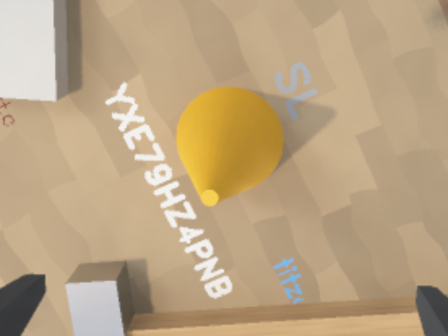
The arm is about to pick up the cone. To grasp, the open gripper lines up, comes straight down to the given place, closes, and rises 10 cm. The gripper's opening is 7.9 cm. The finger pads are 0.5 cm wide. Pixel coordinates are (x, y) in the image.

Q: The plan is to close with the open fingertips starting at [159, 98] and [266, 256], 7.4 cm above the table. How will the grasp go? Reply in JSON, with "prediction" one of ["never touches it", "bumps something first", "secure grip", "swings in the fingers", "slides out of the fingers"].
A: {"prediction": "secure grip"}
